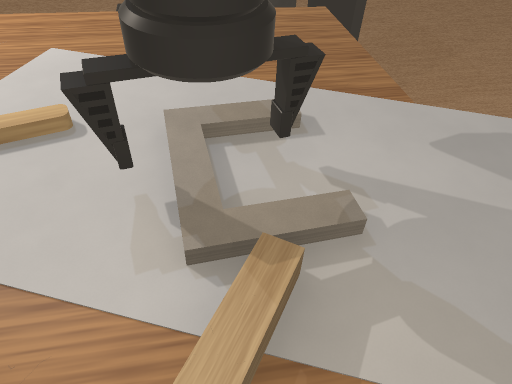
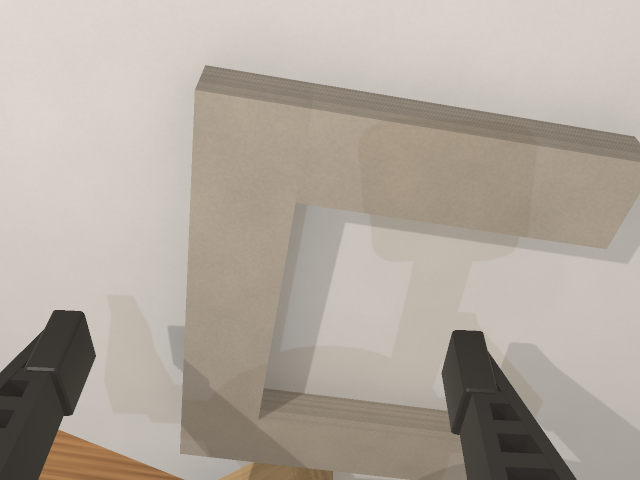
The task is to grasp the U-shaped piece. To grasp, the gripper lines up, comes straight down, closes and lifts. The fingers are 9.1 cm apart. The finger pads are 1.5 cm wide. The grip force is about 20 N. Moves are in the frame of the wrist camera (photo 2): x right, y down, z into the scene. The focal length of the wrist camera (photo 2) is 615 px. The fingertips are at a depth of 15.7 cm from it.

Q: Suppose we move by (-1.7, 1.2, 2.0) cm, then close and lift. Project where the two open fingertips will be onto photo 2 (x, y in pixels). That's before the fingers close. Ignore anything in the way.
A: (57, 365) and (373, 381)

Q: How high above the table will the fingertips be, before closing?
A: 1.5 cm

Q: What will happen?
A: The fingers miss it, and close on air.
